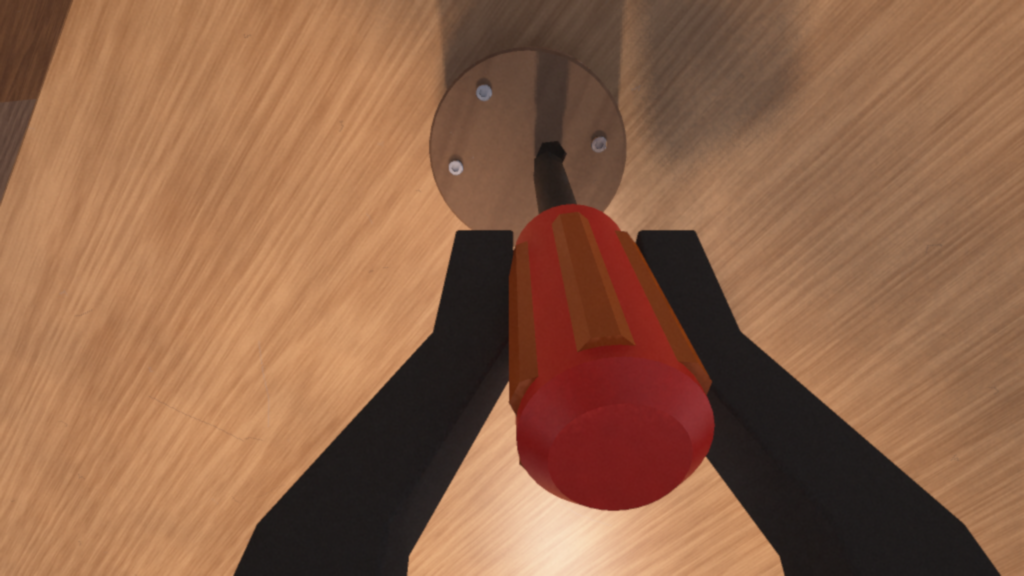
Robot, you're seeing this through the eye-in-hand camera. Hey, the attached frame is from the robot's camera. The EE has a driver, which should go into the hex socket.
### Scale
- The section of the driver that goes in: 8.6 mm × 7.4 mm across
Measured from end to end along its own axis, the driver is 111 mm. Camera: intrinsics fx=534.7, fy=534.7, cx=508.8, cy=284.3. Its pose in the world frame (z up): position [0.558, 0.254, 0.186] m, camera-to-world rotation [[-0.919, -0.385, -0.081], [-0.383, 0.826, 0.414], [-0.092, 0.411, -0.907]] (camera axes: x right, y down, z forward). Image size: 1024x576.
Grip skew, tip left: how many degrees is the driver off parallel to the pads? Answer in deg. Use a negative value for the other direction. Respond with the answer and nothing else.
0

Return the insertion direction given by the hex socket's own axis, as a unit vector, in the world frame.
[0.00, 0.00, -1.00]

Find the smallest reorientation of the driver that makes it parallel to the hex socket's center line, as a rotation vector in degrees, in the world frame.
[0, 6, 0]

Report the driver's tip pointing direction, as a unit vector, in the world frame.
[0.10, -0.01, -0.99]

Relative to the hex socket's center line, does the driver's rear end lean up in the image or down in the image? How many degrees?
down, 3 degrees

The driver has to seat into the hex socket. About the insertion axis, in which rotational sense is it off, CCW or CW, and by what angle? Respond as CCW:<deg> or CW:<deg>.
CCW:22

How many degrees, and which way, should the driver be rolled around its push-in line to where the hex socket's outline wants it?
22° clockwise.

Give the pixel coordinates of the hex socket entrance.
[551, 155]

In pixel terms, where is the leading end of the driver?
[547, 165]

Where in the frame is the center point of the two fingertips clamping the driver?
[572, 255]

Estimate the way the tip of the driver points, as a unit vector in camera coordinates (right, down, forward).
[0.00, -0.45, 0.89]

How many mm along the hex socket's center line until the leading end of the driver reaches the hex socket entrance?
Unclear from nearly end-on: about 0 to 15 mm. A side view would settle it.

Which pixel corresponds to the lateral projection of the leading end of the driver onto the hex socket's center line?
[551, 157]

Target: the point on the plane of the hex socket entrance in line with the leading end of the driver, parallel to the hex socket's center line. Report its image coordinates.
[547, 163]

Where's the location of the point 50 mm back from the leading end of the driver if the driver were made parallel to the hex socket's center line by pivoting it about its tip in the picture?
[539, 219]
